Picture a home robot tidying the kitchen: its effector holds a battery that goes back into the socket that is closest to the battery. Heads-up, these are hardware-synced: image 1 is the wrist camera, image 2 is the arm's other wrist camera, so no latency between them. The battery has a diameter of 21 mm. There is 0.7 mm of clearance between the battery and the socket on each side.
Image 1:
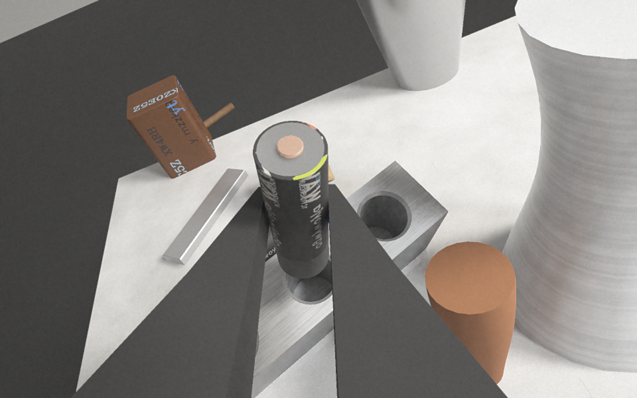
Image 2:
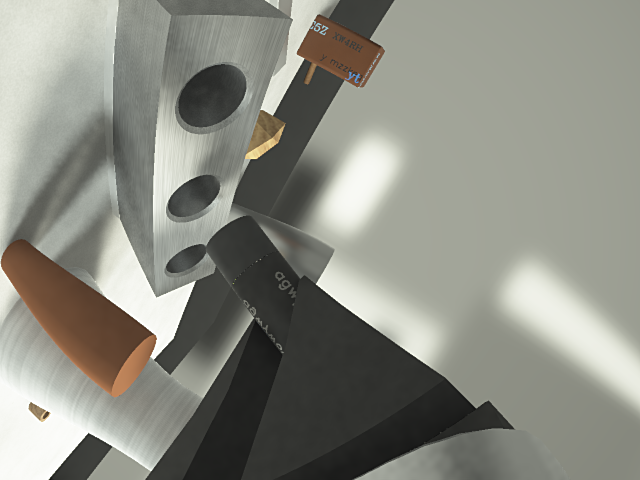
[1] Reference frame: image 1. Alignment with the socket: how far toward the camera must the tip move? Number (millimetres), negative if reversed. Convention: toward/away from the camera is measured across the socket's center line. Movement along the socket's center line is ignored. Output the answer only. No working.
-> 4.1
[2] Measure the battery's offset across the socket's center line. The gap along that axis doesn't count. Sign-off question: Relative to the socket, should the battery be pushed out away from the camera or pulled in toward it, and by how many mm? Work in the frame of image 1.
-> In toward the camera, 4.1 mm
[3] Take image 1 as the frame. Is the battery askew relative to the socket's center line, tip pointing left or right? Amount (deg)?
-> left, 2 degrees
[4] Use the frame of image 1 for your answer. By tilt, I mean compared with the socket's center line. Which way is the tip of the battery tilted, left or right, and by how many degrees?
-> Left, 2 degrees
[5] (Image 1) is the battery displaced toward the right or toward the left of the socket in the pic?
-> toward the left
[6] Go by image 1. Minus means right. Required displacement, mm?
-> -1.5 mm
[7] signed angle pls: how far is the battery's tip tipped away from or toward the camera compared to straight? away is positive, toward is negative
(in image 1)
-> -7°
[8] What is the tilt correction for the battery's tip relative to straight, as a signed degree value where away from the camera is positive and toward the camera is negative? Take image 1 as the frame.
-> +7°
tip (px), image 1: x=303, y=254
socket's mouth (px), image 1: x=310, y=275
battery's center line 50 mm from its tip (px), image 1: x=295, y=187
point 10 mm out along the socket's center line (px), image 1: x=309, y=269
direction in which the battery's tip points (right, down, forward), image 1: [0.02, 0.53, 0.85]
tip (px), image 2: x=229, y=234
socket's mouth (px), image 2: x=196, y=199
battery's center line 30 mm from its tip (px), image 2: x=279, y=300
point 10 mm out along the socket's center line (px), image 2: x=208, y=218
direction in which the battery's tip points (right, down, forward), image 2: [-0.62, -0.76, 0.17]
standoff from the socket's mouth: 18.8 mm
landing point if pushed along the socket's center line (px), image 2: x=206, y=197
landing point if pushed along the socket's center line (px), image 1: x=305, y=267
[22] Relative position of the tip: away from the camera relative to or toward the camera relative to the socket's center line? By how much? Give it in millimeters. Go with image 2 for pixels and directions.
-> away, 2.5 mm
